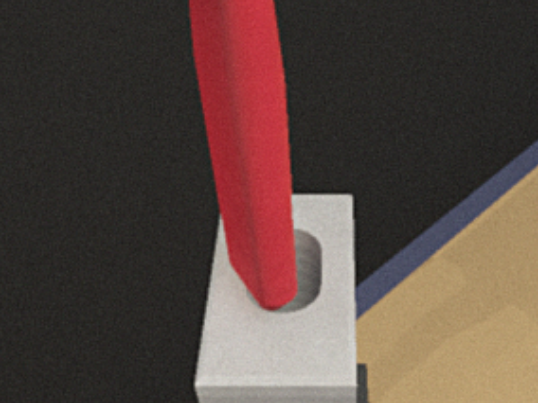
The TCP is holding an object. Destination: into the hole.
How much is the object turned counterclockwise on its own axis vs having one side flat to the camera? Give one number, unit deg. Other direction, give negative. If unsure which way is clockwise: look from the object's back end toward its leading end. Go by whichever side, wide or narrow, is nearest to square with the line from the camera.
+22.2
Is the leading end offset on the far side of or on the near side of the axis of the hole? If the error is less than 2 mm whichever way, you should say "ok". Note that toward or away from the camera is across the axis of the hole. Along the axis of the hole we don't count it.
near side
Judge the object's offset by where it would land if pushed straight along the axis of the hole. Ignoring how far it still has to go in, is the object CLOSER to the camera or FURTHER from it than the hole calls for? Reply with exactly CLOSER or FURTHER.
CLOSER
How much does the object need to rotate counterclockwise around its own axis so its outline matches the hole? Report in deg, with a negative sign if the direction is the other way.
-30.4
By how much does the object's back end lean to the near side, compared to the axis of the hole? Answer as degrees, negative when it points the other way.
0.0
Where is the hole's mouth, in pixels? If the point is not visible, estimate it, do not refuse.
(284, 268)
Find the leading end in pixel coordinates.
(264, 292)
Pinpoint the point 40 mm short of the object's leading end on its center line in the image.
(234, 35)
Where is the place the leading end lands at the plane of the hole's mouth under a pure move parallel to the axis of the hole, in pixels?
(264, 292)
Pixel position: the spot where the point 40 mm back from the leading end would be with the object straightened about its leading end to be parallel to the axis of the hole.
(234, 35)
